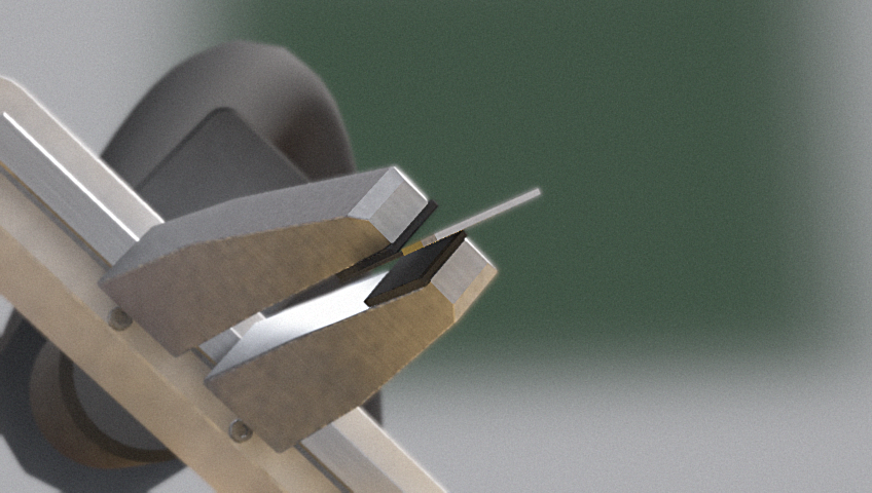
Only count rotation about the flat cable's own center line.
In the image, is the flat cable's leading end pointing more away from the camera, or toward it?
toward
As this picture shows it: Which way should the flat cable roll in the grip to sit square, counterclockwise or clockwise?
counterclockwise
